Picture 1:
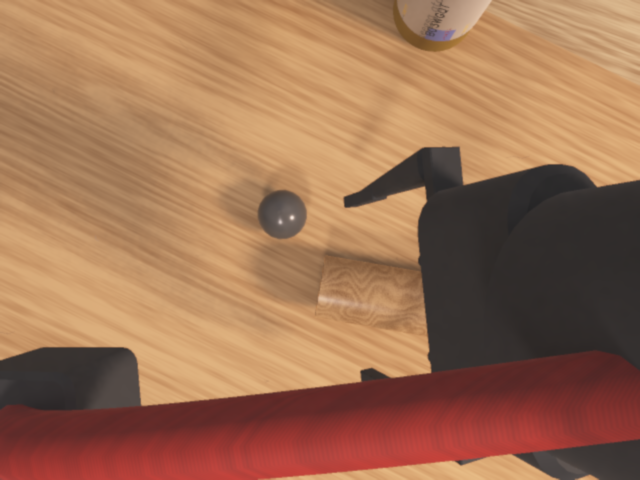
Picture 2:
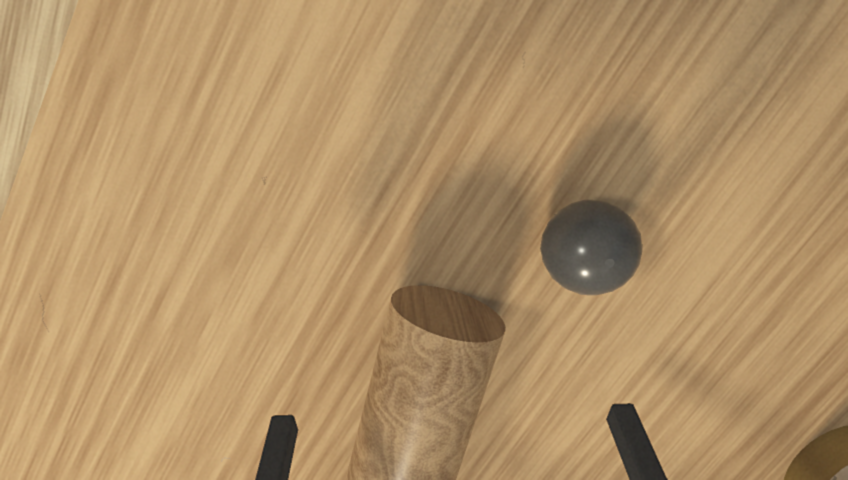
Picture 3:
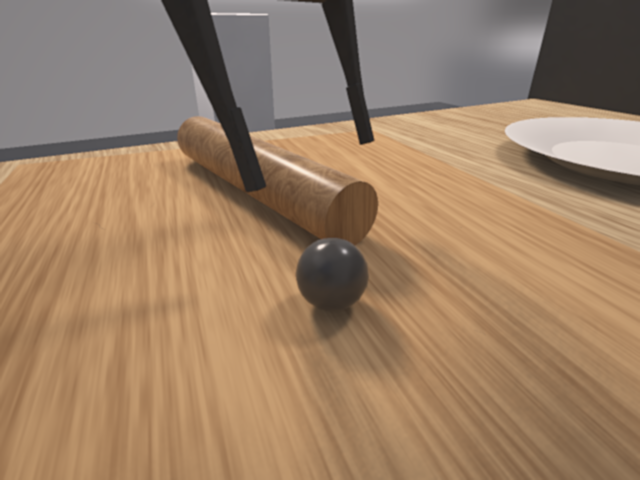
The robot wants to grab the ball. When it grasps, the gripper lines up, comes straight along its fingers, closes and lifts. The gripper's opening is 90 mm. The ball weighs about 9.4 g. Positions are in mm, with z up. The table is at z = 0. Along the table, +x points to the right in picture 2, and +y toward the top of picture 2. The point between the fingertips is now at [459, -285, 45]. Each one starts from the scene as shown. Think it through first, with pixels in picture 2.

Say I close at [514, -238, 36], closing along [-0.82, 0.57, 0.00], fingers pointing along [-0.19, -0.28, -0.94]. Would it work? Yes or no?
Open fingertips: [522, 157] and [758, 330]
Their height above the table: 36 mm
Way in: clear.
Between the pads: nothing. They close 7 mm short of it.
Answer: No

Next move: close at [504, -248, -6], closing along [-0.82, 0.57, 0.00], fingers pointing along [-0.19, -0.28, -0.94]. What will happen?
Open fingertips: [465, 175] and [650, 305]
Their height above the table: -6 mm
Way in: a finger hits the table at [464, 154].
Answer: A finger hits the table on the way in.
